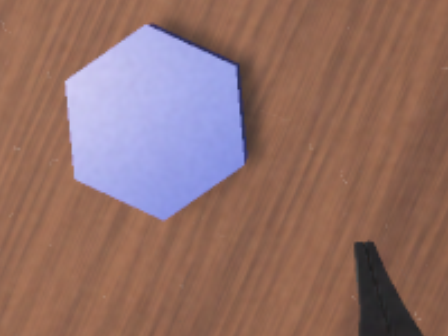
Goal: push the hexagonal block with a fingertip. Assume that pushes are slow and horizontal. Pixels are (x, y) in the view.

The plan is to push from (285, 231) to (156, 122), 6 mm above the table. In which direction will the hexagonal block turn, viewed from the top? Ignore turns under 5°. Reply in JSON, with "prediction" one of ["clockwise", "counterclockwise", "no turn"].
{"prediction": "no turn"}
